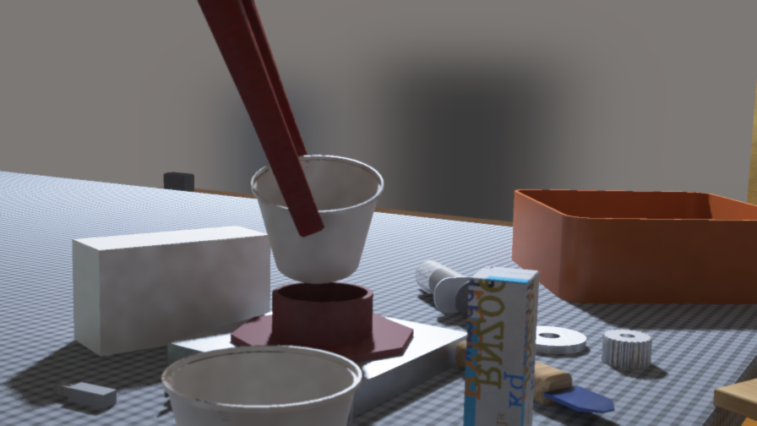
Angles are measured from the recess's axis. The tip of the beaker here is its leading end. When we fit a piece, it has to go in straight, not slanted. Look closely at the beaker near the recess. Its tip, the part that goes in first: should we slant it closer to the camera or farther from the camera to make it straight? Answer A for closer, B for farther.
A
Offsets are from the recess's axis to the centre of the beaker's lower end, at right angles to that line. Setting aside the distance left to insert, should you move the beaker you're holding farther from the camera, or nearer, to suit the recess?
Nearer
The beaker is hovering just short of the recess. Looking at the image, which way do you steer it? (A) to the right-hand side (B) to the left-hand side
A
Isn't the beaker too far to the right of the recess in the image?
No
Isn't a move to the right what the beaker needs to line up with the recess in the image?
Yes
